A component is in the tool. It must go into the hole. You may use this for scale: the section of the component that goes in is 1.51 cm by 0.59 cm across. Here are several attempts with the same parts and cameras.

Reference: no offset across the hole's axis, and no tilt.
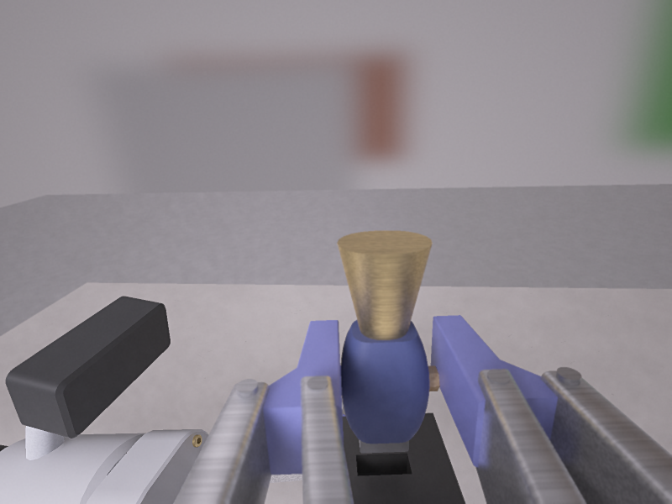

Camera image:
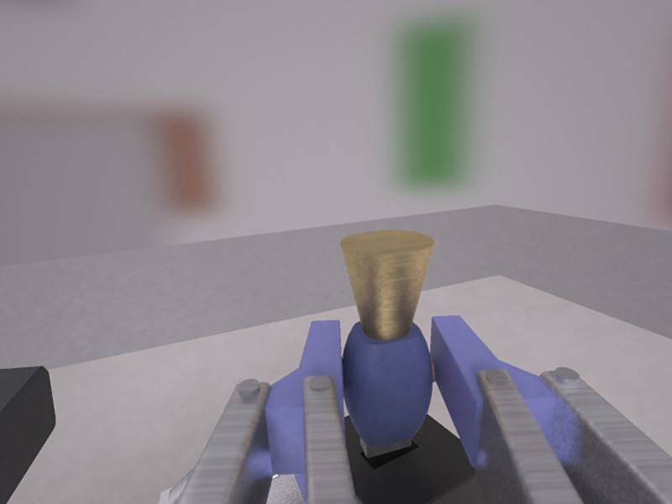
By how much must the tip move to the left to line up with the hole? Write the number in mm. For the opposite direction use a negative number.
-1.2
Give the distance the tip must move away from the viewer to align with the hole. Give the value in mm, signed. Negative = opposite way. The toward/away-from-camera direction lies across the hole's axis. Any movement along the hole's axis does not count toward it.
-1.5
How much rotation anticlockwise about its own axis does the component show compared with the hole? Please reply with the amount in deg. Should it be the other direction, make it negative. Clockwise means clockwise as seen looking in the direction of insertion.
-12
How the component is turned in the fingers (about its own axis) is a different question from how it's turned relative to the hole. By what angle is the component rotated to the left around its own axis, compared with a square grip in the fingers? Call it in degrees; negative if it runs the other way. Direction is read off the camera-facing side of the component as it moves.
-16
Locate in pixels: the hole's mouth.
(389, 450)
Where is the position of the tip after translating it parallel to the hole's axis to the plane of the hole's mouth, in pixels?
(385, 446)

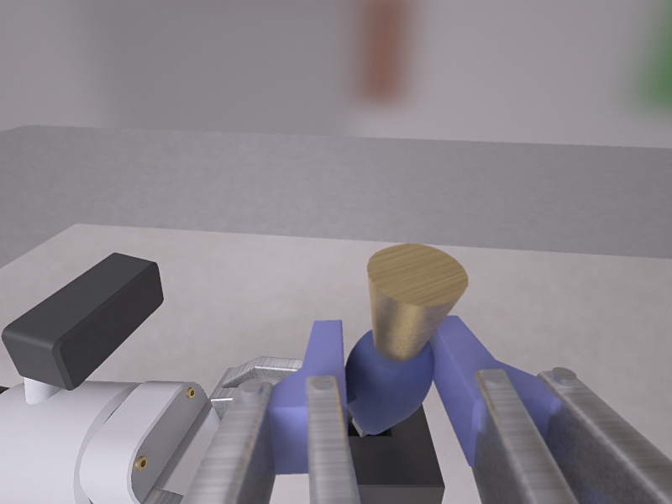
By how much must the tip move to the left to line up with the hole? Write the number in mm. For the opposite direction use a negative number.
2.9
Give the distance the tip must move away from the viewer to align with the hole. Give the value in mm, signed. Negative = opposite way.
-0.5
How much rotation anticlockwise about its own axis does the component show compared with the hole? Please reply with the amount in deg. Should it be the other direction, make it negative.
29
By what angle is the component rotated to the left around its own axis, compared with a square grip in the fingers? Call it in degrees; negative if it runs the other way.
-28
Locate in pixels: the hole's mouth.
(365, 426)
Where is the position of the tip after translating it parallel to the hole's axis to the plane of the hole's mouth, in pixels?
(374, 426)

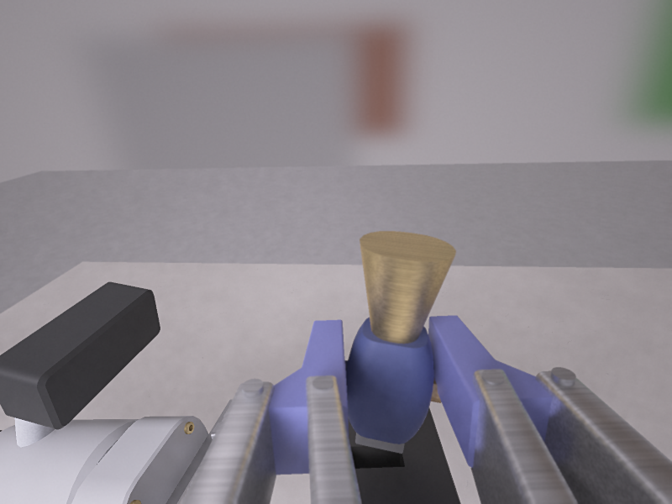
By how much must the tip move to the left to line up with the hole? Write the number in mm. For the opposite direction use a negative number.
1.2
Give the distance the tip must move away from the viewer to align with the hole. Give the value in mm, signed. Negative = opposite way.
-3.2
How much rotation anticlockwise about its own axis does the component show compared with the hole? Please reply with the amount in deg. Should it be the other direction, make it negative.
-12
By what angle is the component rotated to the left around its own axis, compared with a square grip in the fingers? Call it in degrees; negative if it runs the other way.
12
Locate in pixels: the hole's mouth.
(375, 456)
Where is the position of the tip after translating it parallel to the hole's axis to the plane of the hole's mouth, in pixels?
(379, 448)

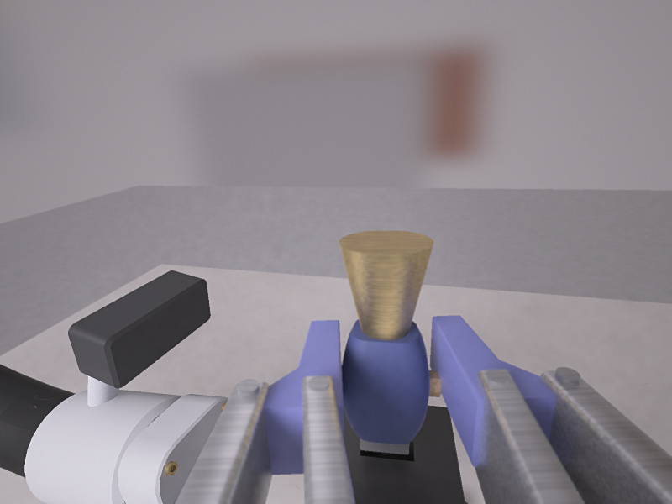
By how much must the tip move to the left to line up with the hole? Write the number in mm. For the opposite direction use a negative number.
-0.8
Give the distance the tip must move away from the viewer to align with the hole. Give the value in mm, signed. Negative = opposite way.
2.3
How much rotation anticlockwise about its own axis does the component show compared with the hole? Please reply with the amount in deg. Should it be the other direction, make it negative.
1
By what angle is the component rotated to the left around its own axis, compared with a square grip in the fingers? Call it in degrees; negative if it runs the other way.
10
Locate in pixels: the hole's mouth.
(387, 448)
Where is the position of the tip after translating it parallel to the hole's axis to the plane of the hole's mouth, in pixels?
(384, 454)

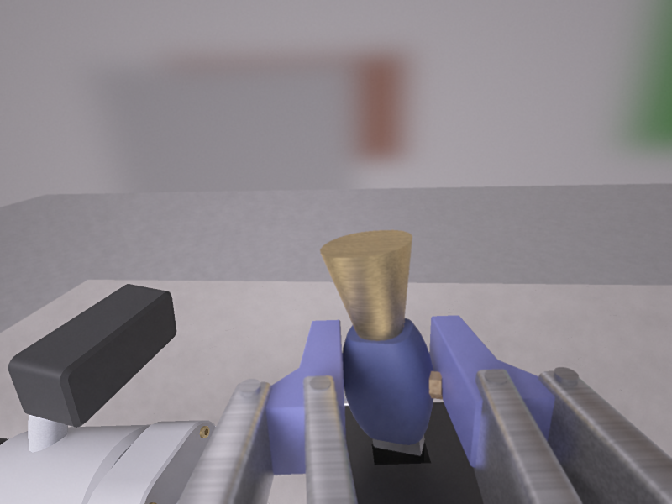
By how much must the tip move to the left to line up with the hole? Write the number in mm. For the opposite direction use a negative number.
-0.4
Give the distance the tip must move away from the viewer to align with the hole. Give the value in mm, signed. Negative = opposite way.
-2.2
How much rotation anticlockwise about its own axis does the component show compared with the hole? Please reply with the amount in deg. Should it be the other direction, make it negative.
-24
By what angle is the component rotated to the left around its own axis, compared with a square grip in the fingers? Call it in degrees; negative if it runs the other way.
24
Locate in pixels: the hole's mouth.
(400, 453)
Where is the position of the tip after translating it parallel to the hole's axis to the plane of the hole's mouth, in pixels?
(399, 447)
